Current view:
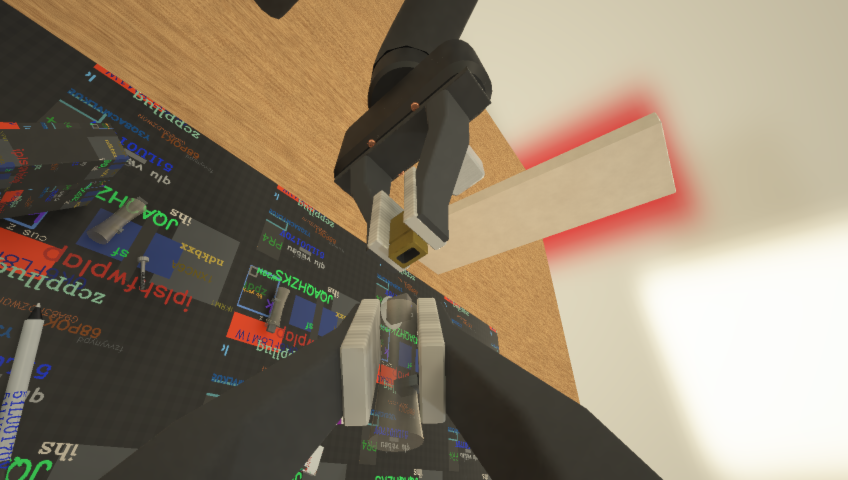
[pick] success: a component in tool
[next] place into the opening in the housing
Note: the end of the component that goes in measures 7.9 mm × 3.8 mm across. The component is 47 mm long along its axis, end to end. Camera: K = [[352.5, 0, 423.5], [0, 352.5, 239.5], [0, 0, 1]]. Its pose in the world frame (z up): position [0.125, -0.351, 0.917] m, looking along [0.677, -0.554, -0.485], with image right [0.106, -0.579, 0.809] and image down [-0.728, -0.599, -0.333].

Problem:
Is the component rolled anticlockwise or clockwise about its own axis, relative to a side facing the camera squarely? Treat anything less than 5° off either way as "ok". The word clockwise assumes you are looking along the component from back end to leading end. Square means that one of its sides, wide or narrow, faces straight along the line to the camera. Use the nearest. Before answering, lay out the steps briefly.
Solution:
Across its leading end, its midline runs from [389, 301] to [409, 295]
Square to the camera, that would run from [388, 298] to [410, 298]
So it's rolled about 26° anticlockwise
Final answer: anticlockwise
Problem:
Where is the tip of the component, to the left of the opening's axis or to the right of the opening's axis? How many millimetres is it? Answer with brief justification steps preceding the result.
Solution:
Leading end at [399, 298], opening at [408, 255]
Gap along the axis ≈ 19.2 mm
Pushed straight in, it lands at [400, 260]
Its miss has a component of 8.0 px to the left
Scale that way ≈ 2.55 px/mm
Offset = 8.0 / 2.55 = 3.1 mm
Final answer: 3.1 mm left
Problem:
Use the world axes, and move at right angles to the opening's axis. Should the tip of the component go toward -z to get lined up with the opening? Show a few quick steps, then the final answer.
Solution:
Move to the right ≈ 3.1 mm, along [0.14, -0.61, 0.78]
Move away from the viewer ≈ -2.6 mm, along [-0.11, -0.79, -0.61]
z: 3.1 × 0.78 + -2.6 × -0.61 = 4.0 mm
Final answer: no
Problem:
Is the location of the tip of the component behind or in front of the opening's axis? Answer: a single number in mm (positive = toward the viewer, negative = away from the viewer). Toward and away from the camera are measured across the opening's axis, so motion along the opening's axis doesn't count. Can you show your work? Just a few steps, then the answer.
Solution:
Leading end at [399, 298], opening at [408, 255]
Gap along the axis ≈ 19.2 mm
Pushed straight in, it lands at [400, 260]
Its miss has a component of 4.8 px away from the viewer
Scale that way ≈ 1.83 px/mm
Offset = 4.8 / 1.83 = 2.6 mm
Final answer: -2.6
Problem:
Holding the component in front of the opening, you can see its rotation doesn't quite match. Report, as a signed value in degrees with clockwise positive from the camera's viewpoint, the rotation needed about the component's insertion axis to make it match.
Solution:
-17 degrees
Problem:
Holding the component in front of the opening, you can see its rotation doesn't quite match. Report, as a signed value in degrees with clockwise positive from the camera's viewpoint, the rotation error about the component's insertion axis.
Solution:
+17 degrees
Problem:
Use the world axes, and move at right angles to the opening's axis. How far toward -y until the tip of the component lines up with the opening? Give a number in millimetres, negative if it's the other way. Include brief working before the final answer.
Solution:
Move to the right ≈ 3.1 mm, along [0.14, -0.61, 0.78]
Move away from the viewer ≈ -2.6 mm, along [-0.11, -0.79, -0.61]
y: 3.1 × -0.61 + -2.6 × -0.79 = 0.2 mm
Final answer: -0.2
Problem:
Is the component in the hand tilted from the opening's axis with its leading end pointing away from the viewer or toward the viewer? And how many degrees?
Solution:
0°
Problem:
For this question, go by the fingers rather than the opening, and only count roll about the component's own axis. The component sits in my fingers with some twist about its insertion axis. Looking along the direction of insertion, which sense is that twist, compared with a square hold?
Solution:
Counterclockwise
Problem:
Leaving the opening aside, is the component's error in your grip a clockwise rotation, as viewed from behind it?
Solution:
No
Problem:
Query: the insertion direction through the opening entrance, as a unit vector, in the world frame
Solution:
[0.99, 0.00, -0.17]
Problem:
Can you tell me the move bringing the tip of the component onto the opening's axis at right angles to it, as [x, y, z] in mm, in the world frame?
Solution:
[0.7, 0.1, 4.0]
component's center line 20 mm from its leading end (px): [398, 349]
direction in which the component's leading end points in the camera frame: [-0.04, -0.66, 0.75]
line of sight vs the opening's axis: 44°
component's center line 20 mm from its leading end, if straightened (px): [398, 349]
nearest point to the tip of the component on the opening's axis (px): [408, 293]
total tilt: 0°
